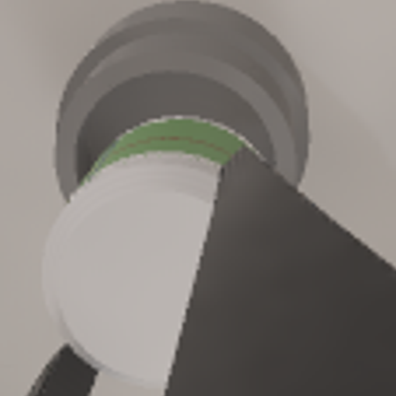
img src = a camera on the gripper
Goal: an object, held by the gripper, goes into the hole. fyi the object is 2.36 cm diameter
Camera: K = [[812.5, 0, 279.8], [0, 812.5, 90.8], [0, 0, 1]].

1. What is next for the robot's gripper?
Tilt the object's tail end 8° to the far side, pivoting on its leading end. Move the object 2.4 mm left. Then guide it straight in.
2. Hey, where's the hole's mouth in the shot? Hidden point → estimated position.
[175, 166]
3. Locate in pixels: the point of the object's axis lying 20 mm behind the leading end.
[164, 271]
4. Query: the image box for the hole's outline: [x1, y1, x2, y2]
[74, 71, 275, 253]
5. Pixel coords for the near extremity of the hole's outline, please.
[200, 75]
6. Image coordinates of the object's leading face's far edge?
[164, 275]
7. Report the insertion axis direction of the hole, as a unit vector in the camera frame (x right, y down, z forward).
[0.01, -0.34, 0.94]
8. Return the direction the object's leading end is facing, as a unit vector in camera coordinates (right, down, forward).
[-0.02, -0.20, 0.98]
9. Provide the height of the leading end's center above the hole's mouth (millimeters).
7.7 mm
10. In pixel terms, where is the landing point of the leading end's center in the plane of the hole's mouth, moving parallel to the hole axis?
[191, 177]
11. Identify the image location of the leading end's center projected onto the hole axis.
[167, 192]
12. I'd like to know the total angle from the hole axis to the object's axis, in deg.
9°
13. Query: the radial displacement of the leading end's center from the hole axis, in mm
2.6 mm
